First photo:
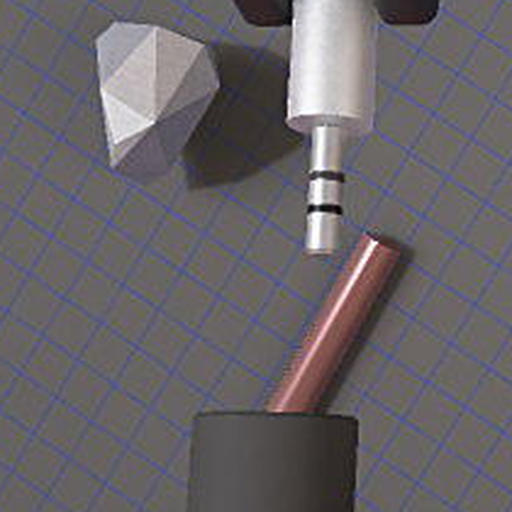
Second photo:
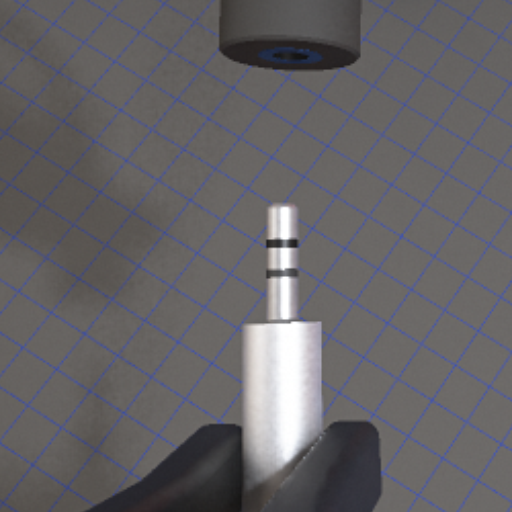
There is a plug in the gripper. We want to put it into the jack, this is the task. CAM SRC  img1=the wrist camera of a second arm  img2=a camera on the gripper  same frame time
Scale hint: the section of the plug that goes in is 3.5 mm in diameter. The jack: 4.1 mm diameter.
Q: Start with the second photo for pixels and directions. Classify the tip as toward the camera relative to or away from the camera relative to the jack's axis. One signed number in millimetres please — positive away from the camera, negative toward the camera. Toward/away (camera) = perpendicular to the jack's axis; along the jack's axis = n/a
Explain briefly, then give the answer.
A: The second photo: tip at (282, 204), jack at (290, 56)
The first photo: tip at (322, 255), jack at (277, 415)
Let g be the gap along the axis, d the offset away from the second photo's camera, and s the offset to the right in the second photo
s ≈ -0.5 mm
In the second photo it looks 17.5 mm out along the axis: 0.97 g + 0.24 d = 17.5
In the first photo it looks 3.5 mm across the axis (right is positive): 0.61 d - 0.79 s = 3.5
Solving: g = 16.8 mm, d = 5.1 mm
Answer: 5.1

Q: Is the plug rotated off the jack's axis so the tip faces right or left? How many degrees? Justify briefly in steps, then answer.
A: Tip at (282, 204)
30 mm back along its center line: (282, 462)
If it were straight, that would be at (276, 463)
The difference has a component of 6.7 px right
At about 9.19 px/mm, that's 6.7 / 9.19 = 0.7 mm
Its back end leans asin(0.7 / 30) = 1° that way, so its tip points left
Answer: Left, 1°

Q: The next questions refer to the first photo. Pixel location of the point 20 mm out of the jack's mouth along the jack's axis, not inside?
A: (290, 216)

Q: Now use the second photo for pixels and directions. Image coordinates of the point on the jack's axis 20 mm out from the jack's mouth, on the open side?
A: (286, 226)

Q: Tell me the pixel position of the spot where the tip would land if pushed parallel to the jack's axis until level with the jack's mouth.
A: (285, 65)

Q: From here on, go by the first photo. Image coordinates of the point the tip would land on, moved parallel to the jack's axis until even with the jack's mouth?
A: (313, 418)

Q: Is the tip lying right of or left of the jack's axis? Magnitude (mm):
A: Right, 3.4 mm

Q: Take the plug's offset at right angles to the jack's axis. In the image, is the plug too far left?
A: No
